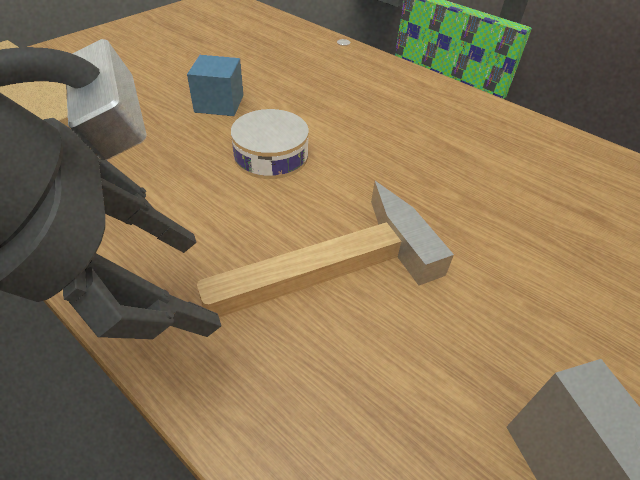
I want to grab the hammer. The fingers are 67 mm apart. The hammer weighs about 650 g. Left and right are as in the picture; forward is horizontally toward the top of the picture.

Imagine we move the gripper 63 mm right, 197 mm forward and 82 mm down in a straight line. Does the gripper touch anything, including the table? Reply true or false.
true
